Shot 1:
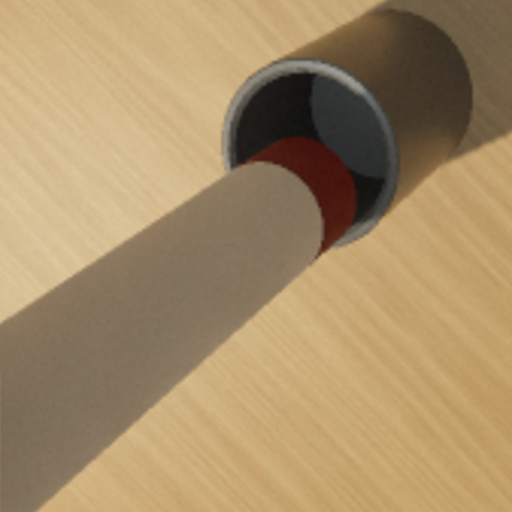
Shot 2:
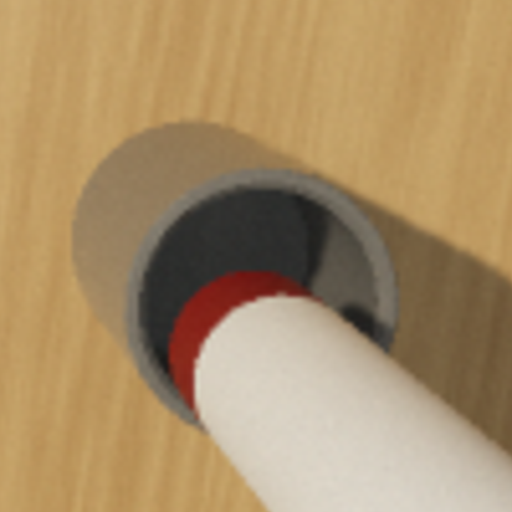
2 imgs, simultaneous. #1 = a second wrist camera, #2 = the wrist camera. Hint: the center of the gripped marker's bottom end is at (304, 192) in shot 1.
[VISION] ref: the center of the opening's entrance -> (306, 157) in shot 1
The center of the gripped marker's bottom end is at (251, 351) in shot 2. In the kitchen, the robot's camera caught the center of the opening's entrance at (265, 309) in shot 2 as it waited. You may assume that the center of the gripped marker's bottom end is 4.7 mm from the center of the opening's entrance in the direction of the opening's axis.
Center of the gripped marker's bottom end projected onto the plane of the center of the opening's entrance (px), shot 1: (316, 183)
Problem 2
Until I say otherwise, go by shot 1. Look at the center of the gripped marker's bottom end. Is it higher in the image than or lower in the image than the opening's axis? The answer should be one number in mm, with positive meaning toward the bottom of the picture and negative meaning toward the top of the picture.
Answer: 4
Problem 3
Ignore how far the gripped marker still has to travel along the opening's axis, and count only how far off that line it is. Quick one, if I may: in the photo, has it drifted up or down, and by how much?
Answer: Down, 4 mm
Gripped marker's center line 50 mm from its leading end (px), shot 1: (147, 314)
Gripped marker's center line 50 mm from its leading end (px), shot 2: (377, 480)
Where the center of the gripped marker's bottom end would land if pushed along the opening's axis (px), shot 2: (241, 341)
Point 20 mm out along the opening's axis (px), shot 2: (310, 350)
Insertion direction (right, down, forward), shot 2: [-0.35, -0.33, 0.88]
